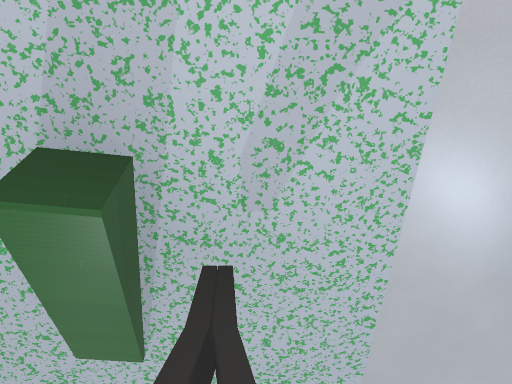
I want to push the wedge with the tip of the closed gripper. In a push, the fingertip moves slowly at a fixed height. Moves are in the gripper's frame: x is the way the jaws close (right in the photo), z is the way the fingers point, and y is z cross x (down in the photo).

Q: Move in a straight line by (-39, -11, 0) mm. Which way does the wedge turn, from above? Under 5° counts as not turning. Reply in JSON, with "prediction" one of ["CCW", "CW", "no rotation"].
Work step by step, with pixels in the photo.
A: The push goes from (219, 289) to (79, 262).
In the photo, it goes mostly left.
The center of mass is at (87, 263). Projected to the push's height, it's at (78, 279).
The push's line passes above the center of mass.
Pushing left, above the center of mass, turns it counterclockwise.
Answer: {"prediction": "CCW"}

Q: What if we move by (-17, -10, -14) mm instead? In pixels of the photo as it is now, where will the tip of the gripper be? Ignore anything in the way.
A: (143, 305)
